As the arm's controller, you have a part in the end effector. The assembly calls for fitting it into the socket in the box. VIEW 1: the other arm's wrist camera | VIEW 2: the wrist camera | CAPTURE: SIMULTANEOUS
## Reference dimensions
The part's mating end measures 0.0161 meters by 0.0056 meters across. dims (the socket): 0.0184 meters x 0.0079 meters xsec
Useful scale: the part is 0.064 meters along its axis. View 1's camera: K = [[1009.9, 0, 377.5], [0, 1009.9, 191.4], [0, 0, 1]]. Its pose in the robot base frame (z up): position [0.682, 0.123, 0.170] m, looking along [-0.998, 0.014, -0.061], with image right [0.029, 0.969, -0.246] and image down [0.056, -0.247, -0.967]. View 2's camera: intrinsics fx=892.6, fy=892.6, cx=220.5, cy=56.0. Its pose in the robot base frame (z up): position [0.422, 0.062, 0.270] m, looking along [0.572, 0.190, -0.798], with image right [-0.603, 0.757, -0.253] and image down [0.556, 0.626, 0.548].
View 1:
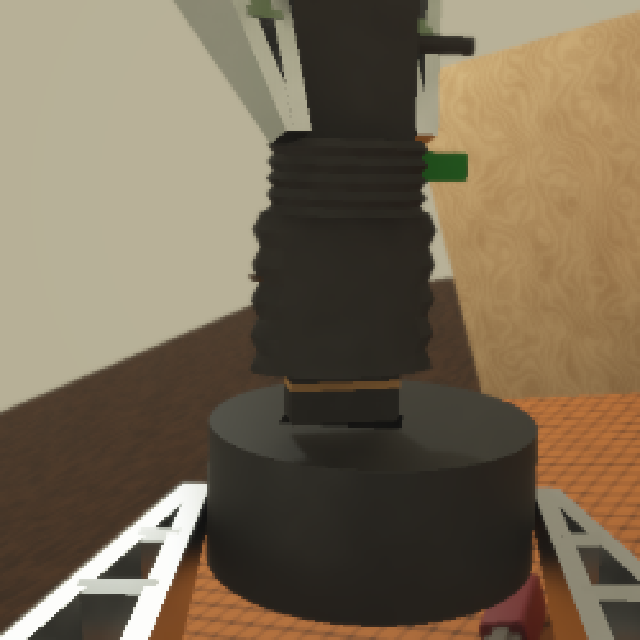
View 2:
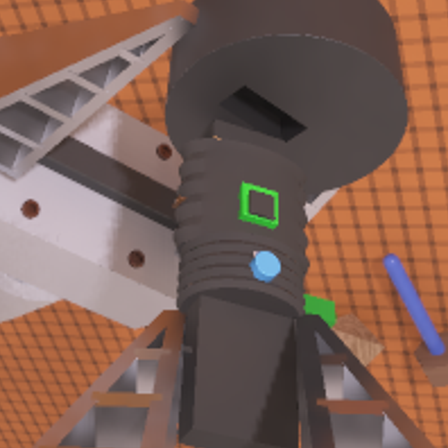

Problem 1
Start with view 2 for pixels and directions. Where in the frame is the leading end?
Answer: (244, 137)
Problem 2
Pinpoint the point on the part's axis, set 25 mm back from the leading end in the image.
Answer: (242, 238)
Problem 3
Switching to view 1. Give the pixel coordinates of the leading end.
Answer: (340, 418)
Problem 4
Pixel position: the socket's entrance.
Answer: (342, 419)
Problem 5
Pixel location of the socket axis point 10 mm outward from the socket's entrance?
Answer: (344, 354)
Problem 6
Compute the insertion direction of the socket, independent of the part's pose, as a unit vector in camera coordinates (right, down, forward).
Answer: [-0.03, 1.00, 0.06]
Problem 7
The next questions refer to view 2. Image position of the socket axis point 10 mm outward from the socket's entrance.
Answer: (263, 154)
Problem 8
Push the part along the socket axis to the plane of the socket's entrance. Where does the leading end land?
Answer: (244, 130)
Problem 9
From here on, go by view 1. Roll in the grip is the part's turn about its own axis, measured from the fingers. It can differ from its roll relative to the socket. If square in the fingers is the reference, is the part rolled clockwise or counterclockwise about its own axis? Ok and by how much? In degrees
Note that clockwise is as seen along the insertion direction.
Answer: 24° clockwise
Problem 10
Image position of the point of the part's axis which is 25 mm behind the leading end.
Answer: (345, 249)
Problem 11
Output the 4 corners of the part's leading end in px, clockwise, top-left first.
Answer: (286, 415), (386, 410), (395, 420), (292, 425)
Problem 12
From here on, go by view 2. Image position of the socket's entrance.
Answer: (263, 116)
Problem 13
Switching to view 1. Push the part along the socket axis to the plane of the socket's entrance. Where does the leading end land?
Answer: (340, 430)
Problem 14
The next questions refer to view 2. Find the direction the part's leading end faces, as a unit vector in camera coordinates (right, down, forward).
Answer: [0.03, -0.70, 0.71]
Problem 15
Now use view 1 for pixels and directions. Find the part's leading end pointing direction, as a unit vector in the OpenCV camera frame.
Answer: [-0.03, 1.00, 0.06]
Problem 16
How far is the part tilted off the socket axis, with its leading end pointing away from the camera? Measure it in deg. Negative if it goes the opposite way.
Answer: 0
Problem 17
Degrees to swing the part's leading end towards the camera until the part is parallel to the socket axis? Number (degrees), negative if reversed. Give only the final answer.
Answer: 0
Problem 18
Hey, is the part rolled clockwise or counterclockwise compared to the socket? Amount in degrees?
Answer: 19° counterclockwise
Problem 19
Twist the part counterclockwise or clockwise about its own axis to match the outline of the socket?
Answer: Clockwise
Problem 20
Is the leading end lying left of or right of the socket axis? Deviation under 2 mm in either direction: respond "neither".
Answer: neither
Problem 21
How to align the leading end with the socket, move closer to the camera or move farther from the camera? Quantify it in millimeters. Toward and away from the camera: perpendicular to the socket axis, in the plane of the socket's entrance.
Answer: 6.0 mm farther
